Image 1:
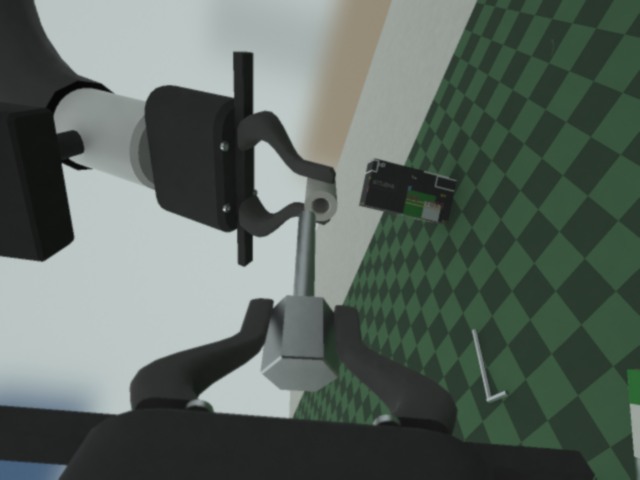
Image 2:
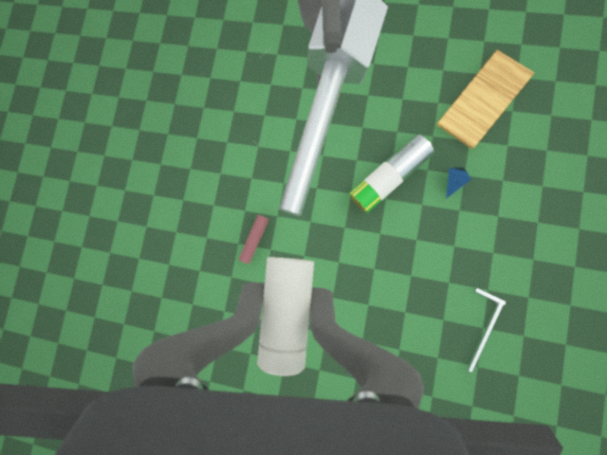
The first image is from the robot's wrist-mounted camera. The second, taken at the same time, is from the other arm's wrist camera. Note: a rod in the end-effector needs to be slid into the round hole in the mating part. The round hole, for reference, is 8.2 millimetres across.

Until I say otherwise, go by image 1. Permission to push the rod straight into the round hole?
Not yet. Tilt the rod's rear end 13° closer to the camera, pivoting on its tip. Move the rod 5.8 mm right and 1.9 mm farther from the camera. Then push it straight in.
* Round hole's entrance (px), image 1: (320, 206)
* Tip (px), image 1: (307, 216)
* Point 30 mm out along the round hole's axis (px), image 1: (320, 238)
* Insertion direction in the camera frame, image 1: [0.01, -0.51, 0.86]
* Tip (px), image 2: (289, 212)
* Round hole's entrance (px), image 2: (290, 259)
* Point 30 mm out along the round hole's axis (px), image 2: (298, 171)
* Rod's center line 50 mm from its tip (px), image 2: (335, 68)
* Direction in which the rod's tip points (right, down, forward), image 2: [-0.30, 0.95, -0.08]
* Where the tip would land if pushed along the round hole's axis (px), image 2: (285, 260)
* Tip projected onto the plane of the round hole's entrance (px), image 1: (308, 202)
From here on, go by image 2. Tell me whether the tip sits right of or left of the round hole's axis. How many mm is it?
Left, 1.7 mm
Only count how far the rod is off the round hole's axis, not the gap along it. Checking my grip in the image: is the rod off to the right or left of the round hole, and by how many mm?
Left, 1.7 mm
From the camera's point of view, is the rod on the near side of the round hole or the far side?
The near side.
